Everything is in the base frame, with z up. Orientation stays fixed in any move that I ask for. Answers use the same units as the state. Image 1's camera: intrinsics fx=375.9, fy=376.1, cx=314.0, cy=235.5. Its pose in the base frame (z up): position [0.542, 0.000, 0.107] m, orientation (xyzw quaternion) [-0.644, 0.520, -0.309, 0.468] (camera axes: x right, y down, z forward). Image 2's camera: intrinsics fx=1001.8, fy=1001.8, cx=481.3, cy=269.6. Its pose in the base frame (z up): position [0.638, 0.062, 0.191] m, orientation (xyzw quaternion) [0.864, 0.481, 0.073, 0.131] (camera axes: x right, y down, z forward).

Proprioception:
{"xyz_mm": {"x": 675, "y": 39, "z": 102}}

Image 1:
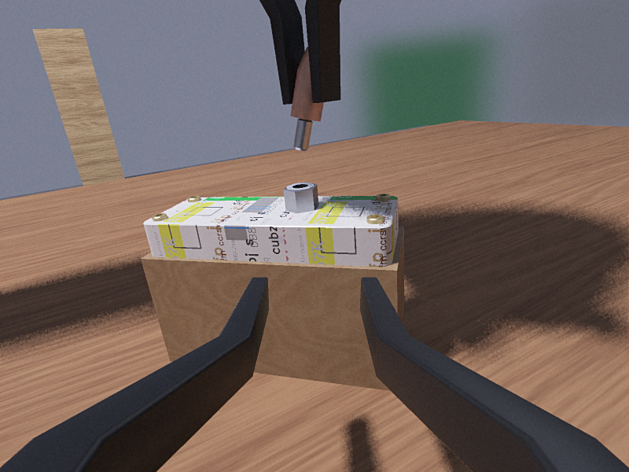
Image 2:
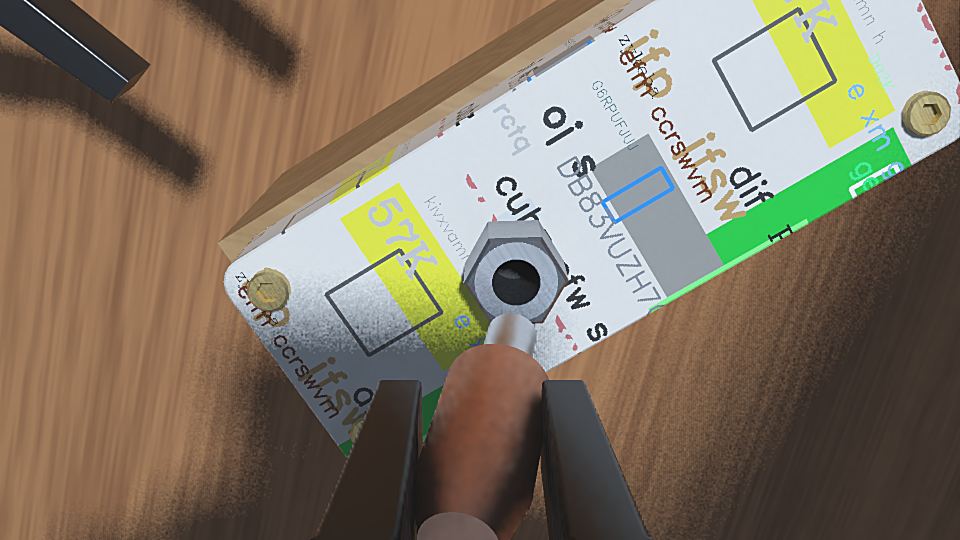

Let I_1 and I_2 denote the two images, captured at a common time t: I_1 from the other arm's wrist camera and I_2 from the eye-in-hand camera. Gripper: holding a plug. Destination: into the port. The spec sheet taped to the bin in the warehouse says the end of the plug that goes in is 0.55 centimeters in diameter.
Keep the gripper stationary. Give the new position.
{"x": 675, "y": 39, "z": 102}
